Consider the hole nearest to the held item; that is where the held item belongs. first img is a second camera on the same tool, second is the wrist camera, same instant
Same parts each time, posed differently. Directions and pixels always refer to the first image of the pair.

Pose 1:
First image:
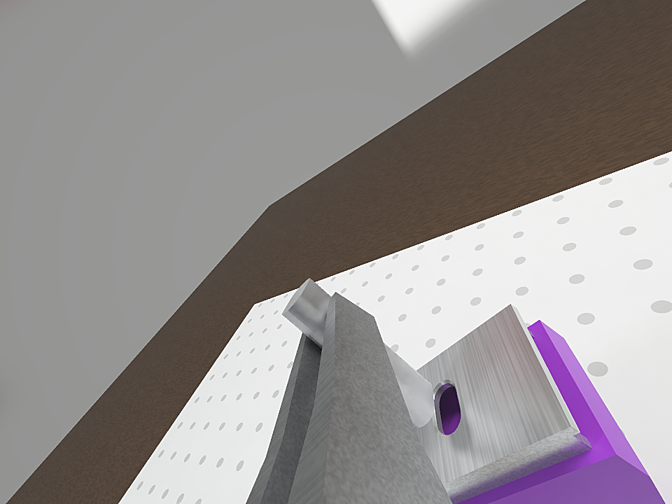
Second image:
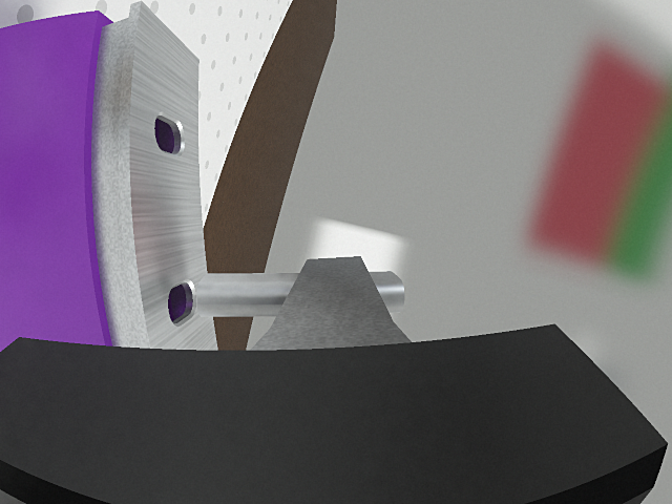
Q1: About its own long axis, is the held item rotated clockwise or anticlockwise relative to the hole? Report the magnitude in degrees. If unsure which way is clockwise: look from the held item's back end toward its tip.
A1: Anticlockwise, 5 degrees
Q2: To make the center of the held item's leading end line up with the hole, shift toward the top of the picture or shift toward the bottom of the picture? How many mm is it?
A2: Up, 3.4 mm
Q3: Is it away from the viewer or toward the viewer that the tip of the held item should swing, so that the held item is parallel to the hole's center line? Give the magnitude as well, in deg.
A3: Away, 4 degrees
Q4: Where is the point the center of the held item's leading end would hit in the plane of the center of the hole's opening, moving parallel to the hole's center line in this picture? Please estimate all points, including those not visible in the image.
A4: (439, 414)

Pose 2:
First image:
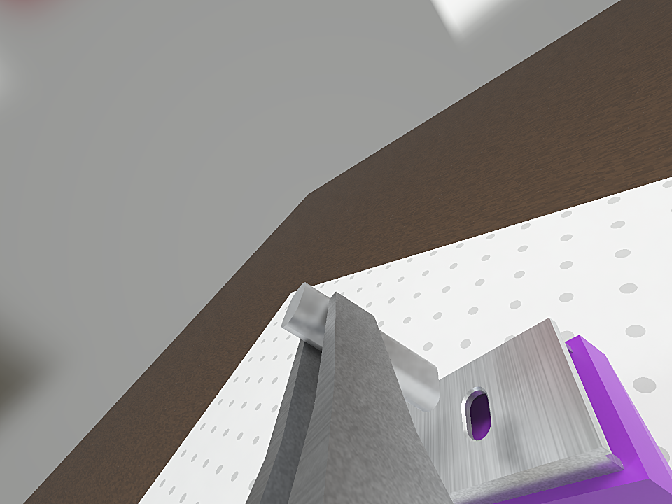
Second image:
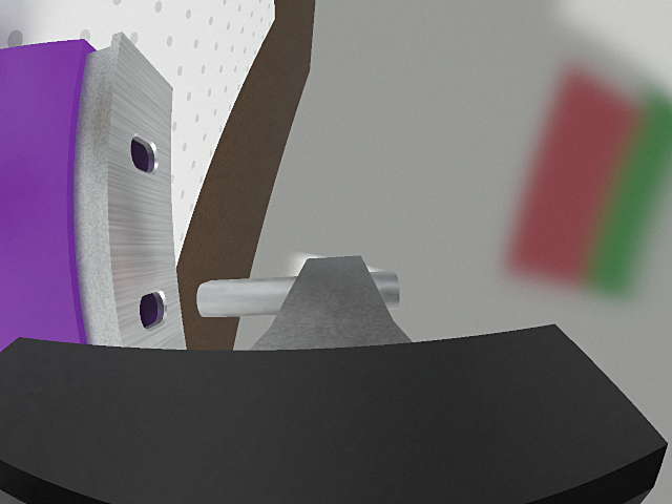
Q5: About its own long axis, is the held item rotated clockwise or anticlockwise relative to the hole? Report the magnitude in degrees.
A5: Anticlockwise, 1 degree
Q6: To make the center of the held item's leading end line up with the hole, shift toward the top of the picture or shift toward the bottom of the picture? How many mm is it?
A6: Up, 2.0 mm
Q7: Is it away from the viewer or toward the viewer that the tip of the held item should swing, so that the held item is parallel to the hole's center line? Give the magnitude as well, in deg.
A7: Toward, 4 degrees
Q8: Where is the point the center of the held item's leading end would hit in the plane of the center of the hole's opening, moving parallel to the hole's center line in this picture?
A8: (469, 414)

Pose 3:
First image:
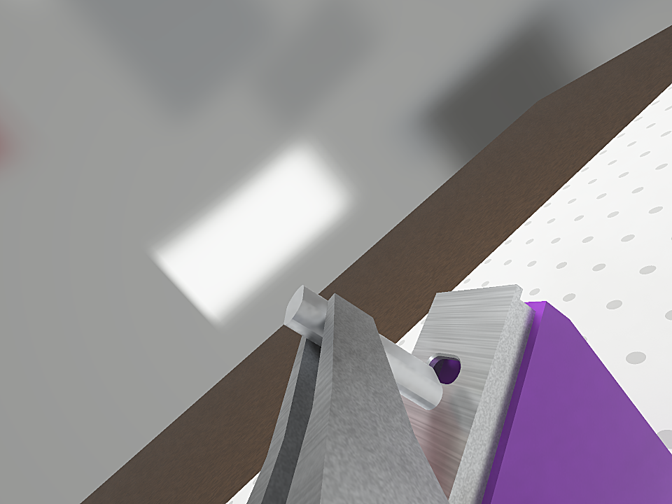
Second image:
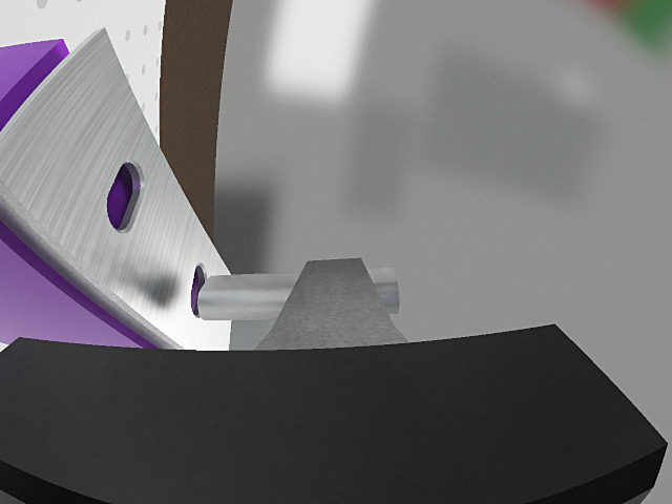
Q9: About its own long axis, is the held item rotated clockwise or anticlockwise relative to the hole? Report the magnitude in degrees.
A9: Clockwise, 35 degrees
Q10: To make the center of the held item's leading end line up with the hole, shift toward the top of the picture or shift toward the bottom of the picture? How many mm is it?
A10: Up, 9.3 mm
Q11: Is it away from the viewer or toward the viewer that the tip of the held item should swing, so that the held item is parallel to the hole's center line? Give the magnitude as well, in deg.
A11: 0 degrees
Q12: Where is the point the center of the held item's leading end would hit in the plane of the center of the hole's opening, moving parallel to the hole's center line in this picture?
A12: (445, 398)
